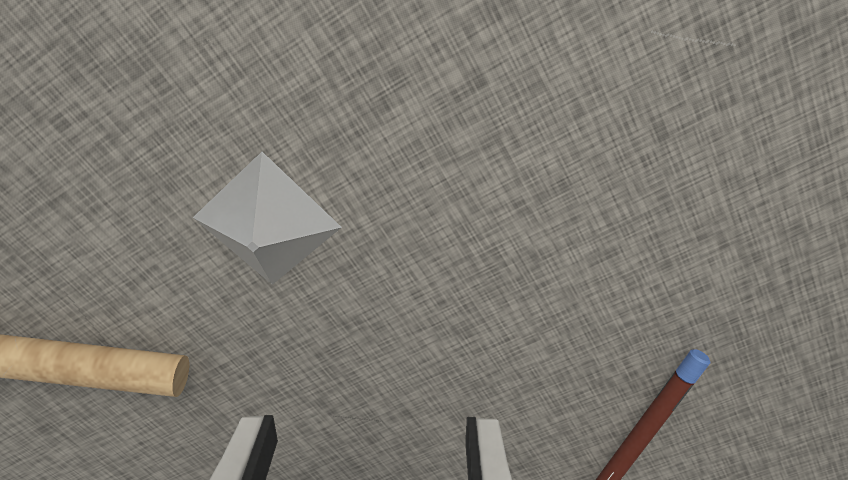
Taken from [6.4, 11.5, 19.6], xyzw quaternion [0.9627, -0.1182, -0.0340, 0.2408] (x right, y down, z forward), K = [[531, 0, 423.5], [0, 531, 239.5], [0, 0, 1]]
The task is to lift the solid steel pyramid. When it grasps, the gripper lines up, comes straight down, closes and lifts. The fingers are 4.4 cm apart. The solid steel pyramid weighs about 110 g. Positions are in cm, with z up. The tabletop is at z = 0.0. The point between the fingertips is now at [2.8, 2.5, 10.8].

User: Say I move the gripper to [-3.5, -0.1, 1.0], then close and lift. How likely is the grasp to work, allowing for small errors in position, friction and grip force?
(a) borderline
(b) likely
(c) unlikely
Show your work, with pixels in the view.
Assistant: Open fingertips: [221, 315] and [323, 316]
Their height above the table: 1.0 cm
Way in: clear.
Between the pads: nothing. They close 1.9 cm to the side of it.
Answer: c
